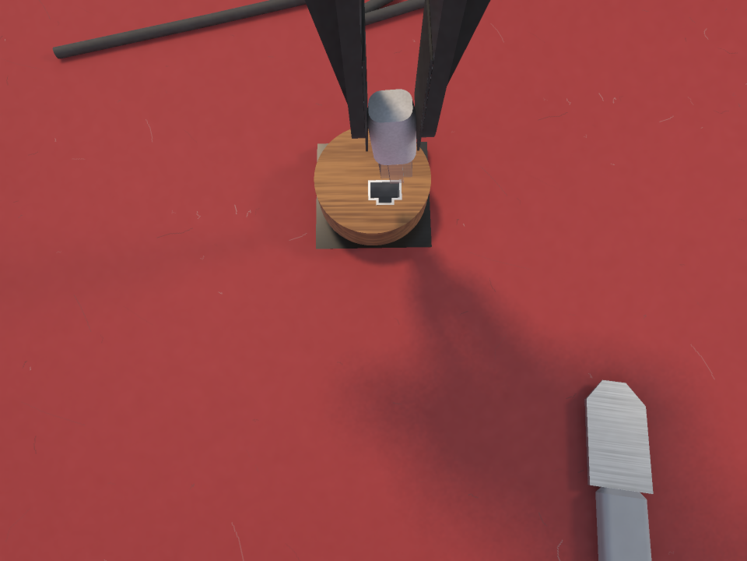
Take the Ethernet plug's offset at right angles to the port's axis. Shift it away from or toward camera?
Away
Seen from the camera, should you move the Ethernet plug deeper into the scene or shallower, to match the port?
Deeper
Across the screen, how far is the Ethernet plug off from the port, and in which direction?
4.1 mm to the right
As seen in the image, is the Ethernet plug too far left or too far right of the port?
Too far right
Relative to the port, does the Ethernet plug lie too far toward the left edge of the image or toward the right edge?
It lies too far toward the right edge.
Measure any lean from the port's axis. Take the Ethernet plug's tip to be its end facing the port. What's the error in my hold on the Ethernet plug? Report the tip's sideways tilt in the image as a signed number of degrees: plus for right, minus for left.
5.0°
